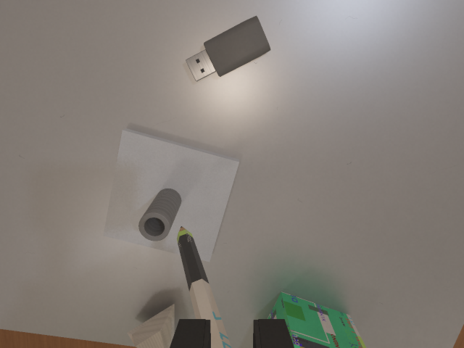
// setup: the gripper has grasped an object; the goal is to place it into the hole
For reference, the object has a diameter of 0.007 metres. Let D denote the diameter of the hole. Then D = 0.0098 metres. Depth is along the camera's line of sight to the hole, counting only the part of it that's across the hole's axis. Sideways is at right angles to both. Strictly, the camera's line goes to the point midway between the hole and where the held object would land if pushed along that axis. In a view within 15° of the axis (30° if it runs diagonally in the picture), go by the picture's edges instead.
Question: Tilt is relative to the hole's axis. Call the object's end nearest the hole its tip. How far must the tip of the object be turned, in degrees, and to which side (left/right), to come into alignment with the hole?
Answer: 15 degrees, right

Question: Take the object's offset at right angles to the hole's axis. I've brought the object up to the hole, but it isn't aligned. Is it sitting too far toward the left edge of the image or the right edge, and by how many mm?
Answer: The right edge, 11.8 mm

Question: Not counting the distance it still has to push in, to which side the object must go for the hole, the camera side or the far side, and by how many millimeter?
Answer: To the far side, 5.9 mm.

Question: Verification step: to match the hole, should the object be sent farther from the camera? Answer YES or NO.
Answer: YES
